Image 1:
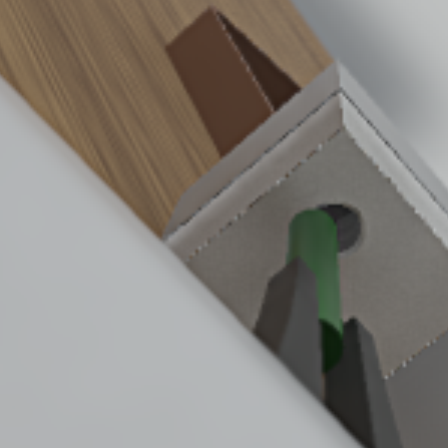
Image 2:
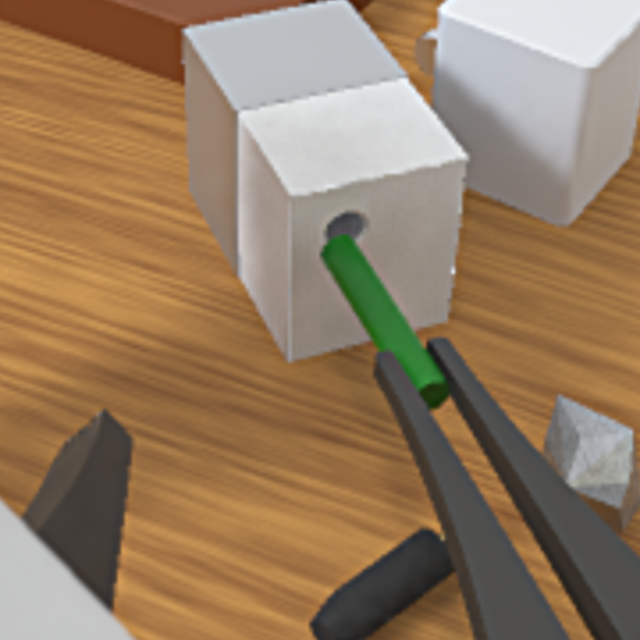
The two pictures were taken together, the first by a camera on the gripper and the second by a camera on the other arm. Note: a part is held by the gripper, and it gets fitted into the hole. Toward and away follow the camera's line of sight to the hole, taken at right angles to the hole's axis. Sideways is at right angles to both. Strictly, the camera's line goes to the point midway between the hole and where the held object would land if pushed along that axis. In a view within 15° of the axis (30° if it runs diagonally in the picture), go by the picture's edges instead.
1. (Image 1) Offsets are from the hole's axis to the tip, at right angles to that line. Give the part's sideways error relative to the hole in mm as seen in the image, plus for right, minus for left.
-4.0 mm
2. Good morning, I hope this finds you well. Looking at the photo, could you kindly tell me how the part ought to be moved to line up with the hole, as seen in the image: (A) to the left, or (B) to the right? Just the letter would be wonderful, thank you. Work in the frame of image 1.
B
